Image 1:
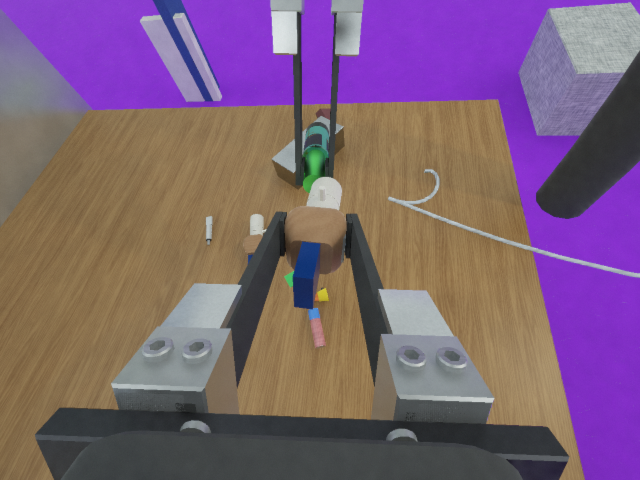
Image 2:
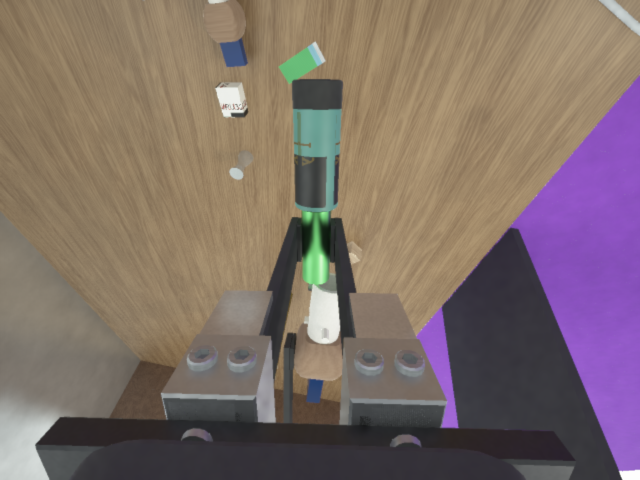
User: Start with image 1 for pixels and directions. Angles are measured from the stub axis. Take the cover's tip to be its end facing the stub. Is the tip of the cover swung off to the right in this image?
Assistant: Yes.
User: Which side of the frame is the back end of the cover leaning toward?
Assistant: Left
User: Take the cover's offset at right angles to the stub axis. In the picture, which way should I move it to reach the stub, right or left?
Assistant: left
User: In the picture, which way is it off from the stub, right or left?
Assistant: right
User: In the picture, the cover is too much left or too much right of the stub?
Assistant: Too much right
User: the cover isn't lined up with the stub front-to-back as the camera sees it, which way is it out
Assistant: back, away from the camera
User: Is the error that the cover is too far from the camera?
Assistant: Yes
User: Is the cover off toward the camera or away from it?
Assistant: away
